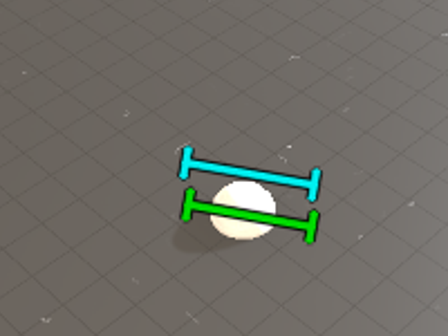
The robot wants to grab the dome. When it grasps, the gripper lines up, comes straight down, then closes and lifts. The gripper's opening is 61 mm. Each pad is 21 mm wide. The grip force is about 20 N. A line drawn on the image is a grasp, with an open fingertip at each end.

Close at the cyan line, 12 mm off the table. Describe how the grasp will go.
It slips out of the fingers as they lift.
